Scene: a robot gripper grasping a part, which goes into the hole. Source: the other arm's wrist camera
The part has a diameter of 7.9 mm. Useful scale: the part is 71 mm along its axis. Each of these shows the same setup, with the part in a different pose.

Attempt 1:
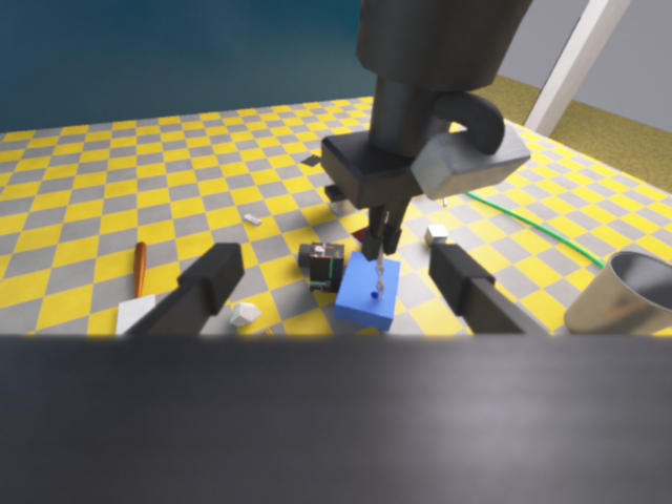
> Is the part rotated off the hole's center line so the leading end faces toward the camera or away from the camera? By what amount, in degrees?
Toward, 21 degrees
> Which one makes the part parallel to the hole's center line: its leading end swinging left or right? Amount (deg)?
Left, 15 degrees
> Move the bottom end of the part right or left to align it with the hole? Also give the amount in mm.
Left, 6 mm
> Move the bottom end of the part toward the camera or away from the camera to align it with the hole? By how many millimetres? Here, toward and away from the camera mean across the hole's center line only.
Away, 3 mm
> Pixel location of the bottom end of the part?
(380, 298)
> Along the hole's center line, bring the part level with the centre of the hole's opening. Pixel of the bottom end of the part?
(380, 299)

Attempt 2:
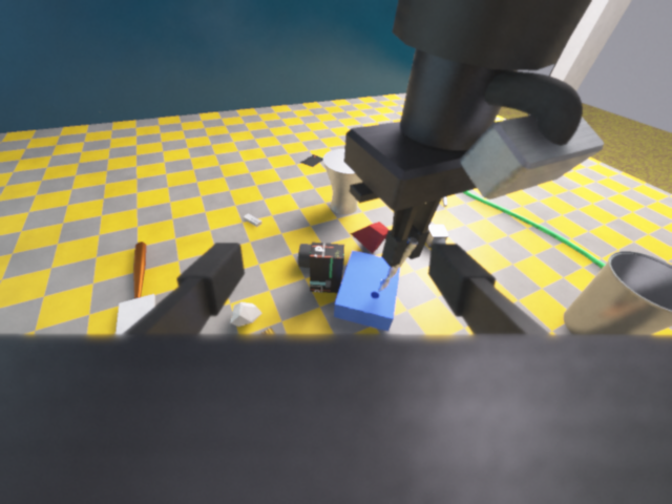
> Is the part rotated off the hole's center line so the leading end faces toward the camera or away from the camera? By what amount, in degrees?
0 degrees
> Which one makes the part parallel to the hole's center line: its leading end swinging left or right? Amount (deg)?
Right, 11 degrees
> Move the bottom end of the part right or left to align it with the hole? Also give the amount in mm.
Left, 3 mm
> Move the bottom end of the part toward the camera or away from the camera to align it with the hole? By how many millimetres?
Toward, 2 mm
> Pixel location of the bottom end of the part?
(380, 289)
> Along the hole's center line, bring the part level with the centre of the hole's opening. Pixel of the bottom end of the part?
(378, 294)

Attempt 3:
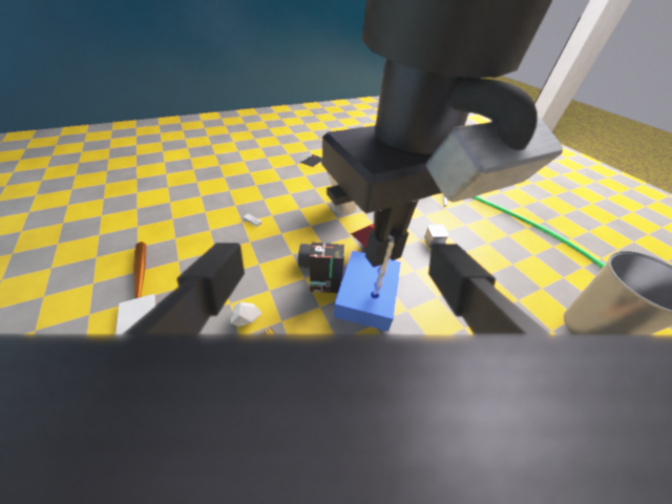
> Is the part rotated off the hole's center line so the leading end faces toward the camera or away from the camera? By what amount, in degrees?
0 degrees
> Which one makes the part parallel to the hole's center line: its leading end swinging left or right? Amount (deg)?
0 degrees
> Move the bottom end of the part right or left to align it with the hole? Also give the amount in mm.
0 mm
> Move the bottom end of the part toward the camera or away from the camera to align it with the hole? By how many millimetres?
0 mm
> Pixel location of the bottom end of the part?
(375, 292)
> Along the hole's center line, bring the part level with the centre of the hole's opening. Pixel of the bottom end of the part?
(374, 295)

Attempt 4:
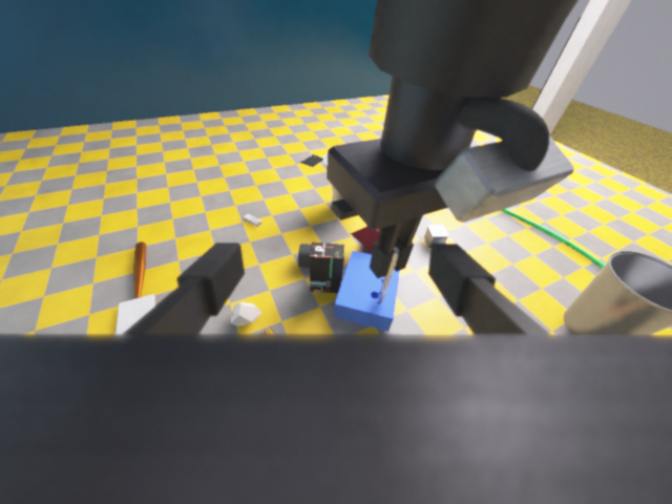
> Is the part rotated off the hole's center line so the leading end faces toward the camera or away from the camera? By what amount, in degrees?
0 degrees
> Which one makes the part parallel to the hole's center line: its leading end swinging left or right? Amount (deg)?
0 degrees
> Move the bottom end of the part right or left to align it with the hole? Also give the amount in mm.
Left, 6 mm
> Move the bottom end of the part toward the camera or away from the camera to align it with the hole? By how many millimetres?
Away, 6 mm
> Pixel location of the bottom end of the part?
(379, 301)
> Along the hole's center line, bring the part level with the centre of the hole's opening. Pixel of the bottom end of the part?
(379, 301)

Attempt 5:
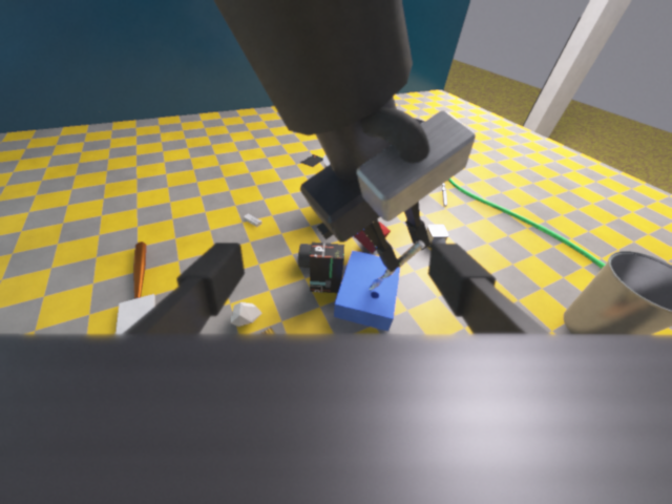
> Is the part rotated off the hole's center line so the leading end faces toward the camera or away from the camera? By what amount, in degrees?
Toward, 11 degrees
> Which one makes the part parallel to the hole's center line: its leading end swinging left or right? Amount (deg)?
Right, 27 degrees
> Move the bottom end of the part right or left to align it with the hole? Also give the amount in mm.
Right, 6 mm
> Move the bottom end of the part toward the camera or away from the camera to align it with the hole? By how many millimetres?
Toward, 6 mm
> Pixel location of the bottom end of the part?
(370, 288)
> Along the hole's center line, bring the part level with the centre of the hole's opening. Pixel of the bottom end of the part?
(370, 288)

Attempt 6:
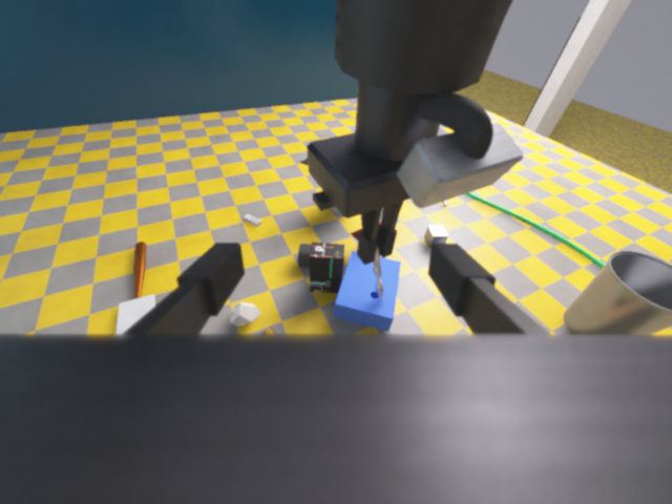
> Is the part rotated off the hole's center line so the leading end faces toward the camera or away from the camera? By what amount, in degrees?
Toward, 18 degrees
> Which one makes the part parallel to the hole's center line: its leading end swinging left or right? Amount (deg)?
Left, 19 degrees
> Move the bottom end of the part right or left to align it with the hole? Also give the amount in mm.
Left, 7 mm
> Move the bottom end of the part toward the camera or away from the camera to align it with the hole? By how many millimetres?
Away, 6 mm
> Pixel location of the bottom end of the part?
(380, 299)
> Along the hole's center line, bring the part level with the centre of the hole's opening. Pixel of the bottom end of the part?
(380, 301)

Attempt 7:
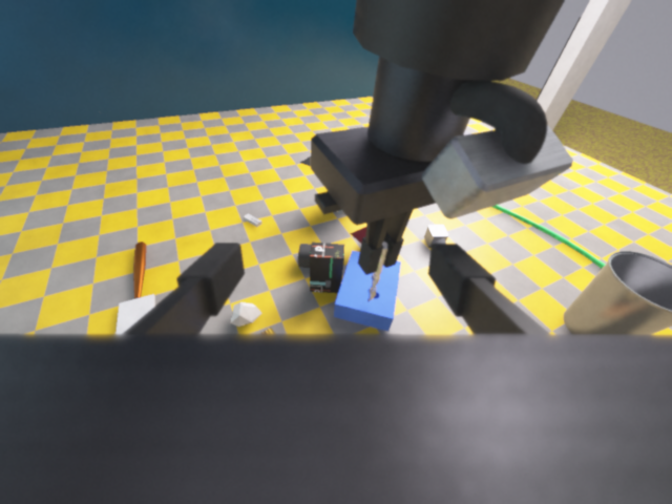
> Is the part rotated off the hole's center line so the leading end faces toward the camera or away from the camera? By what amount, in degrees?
0 degrees
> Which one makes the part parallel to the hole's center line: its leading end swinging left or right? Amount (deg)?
0 degrees
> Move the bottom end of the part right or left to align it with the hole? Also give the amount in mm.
Right, 4 mm
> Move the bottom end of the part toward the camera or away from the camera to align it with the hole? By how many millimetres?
Away, 13 mm
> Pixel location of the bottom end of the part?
(370, 299)
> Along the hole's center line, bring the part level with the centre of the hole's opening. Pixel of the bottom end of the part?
(368, 304)

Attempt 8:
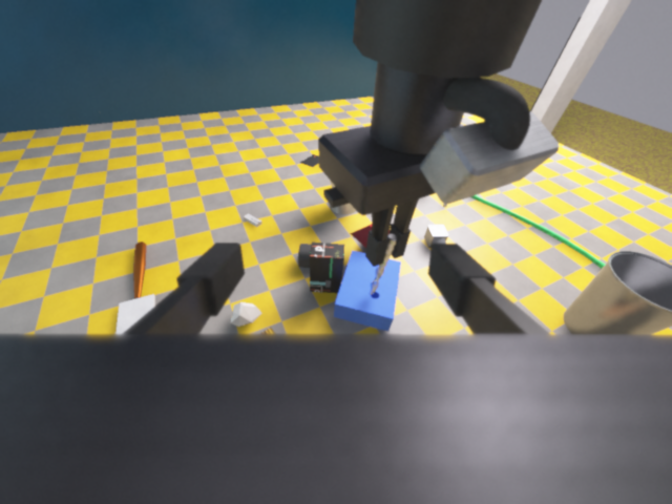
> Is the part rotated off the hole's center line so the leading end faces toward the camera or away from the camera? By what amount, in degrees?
Toward, 4 degrees
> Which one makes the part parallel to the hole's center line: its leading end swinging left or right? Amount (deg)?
Right, 4 degrees
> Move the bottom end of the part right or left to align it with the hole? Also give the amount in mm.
Right, 4 mm
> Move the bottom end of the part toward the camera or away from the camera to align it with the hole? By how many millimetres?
Away, 3 mm
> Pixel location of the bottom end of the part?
(371, 292)
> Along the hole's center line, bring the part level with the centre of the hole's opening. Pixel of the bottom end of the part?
(370, 296)
